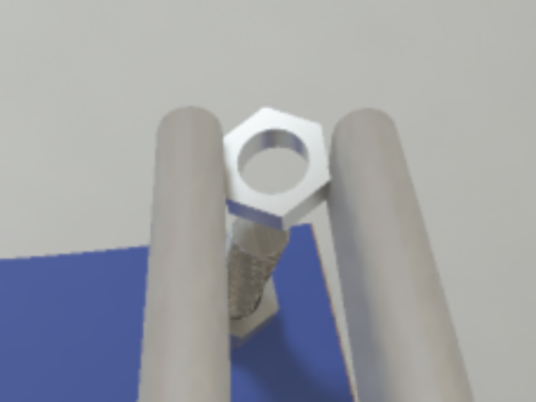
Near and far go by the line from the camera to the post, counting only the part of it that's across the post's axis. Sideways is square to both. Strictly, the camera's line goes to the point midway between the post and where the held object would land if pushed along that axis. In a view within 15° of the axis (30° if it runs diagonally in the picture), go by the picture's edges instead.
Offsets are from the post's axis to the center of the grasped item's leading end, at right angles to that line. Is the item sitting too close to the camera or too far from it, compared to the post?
Too far
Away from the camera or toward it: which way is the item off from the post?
away
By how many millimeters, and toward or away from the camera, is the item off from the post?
2.4 mm away from the camera.
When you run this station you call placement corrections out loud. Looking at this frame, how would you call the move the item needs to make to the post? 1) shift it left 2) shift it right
2
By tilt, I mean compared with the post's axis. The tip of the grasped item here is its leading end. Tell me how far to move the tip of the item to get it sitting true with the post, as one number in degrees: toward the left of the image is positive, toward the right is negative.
10°
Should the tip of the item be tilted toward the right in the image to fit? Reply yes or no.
no
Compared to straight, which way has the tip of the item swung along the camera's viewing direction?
Away from the camera
